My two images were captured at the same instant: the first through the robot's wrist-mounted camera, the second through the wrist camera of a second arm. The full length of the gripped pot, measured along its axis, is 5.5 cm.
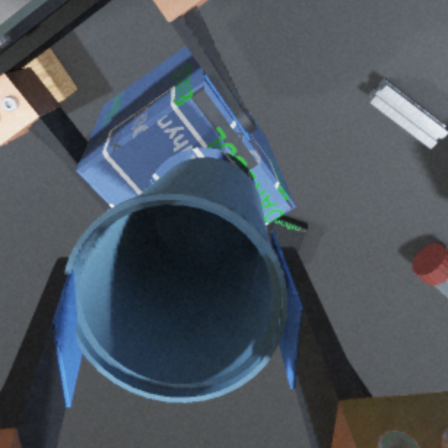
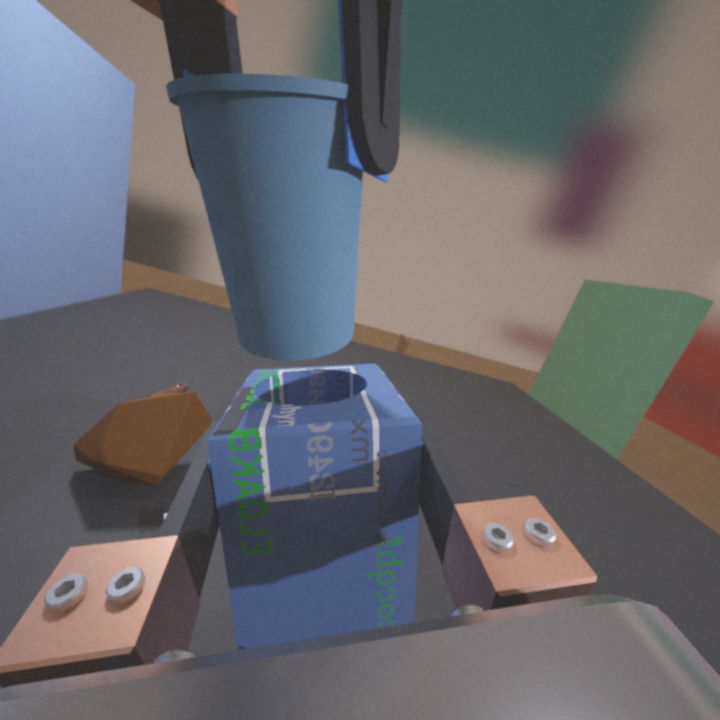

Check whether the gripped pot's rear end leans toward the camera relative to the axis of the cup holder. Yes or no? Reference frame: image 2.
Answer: Yes
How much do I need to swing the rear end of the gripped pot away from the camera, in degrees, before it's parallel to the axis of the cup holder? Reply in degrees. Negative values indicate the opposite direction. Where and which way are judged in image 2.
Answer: 17
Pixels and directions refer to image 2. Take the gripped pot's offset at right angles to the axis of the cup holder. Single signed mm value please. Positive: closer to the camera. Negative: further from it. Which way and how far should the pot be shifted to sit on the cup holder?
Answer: -4
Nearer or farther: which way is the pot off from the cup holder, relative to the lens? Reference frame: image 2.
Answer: Nearer
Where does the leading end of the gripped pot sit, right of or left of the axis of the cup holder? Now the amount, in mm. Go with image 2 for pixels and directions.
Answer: Left, 3 mm
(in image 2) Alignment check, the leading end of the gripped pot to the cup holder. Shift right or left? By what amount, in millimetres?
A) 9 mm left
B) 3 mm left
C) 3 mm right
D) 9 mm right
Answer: C
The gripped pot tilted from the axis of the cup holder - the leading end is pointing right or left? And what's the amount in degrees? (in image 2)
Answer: Right, 1°
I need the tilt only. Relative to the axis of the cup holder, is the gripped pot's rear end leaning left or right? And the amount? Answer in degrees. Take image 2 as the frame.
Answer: Left, 1°
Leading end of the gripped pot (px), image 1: (205, 212)
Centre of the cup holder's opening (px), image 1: (202, 197)
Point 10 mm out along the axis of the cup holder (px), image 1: (204, 213)
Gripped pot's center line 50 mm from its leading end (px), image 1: (178, 291)
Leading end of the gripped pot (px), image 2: (297, 331)
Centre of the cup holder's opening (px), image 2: (311, 384)
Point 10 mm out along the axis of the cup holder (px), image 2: (310, 354)
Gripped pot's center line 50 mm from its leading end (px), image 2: (278, 123)
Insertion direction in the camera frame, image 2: [0.02, 0.97, 0.25]
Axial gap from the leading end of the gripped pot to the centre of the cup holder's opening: 18 mm
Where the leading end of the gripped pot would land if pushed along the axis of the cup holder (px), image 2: (301, 389)
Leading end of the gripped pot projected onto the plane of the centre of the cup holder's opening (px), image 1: (203, 183)
